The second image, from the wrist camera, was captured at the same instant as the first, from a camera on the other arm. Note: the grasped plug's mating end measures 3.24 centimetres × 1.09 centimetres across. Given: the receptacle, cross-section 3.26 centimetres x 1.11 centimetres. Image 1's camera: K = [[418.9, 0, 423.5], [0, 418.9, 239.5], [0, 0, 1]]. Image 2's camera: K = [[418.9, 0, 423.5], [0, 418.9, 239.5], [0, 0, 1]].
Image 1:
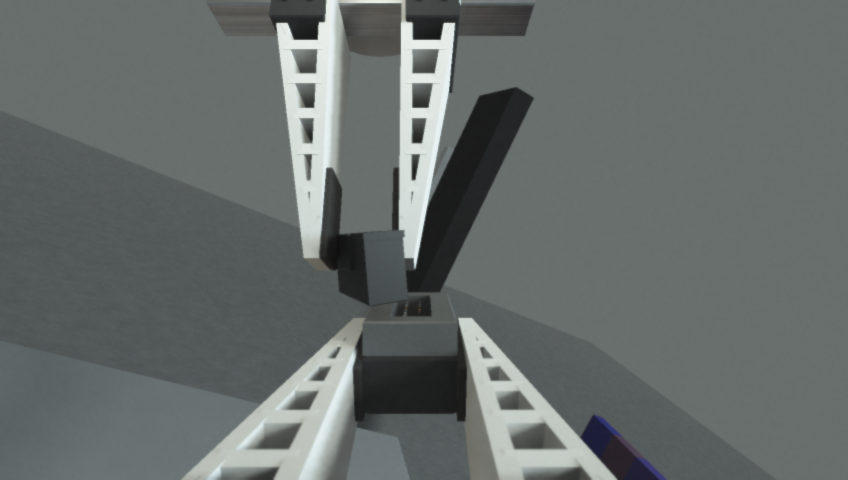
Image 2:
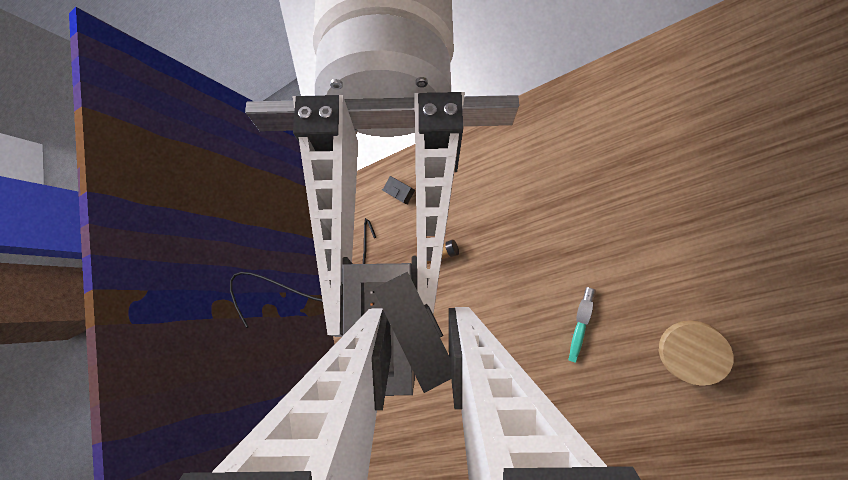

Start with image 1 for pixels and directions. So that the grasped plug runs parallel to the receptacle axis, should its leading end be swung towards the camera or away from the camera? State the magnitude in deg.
0°

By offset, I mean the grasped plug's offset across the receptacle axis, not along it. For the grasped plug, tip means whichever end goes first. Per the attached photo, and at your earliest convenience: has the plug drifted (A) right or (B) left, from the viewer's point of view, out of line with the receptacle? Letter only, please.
B

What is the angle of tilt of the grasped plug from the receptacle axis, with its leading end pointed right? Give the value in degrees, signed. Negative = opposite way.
5

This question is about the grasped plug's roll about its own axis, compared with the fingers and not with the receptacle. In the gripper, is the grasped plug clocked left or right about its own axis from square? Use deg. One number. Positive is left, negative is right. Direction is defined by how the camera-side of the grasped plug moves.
-25

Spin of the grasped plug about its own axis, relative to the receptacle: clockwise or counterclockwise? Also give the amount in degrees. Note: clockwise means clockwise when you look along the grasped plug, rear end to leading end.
Counterclockwise, 25°

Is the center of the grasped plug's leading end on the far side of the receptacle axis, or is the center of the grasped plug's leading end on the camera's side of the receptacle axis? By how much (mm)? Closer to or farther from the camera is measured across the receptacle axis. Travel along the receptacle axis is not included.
Camera's side, 1 mm

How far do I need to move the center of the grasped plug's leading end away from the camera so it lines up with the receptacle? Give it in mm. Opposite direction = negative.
1

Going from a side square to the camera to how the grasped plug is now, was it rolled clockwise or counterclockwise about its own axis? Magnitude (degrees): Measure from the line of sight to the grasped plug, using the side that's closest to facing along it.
Counterclockwise, 17°
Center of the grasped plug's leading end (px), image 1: [370, 296]
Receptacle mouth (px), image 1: [412, 304]
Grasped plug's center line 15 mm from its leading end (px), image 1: [366, 246]
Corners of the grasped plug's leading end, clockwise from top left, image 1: [339, 292], [370, 288], [408, 300], [369, 306]
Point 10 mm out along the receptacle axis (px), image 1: [412, 271]
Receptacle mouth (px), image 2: [377, 329]
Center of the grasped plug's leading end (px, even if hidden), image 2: [413, 323]
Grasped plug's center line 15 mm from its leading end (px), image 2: [415, 329]
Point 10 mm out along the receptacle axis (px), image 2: [373, 333]
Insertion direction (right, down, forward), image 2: [0.01, 0.07, 1.00]
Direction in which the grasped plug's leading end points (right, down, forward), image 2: [-0.07, 0.07, 1.00]
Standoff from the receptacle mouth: 3 mm
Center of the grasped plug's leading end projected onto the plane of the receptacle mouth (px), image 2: [413, 322]
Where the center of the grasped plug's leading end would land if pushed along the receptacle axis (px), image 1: [370, 305]
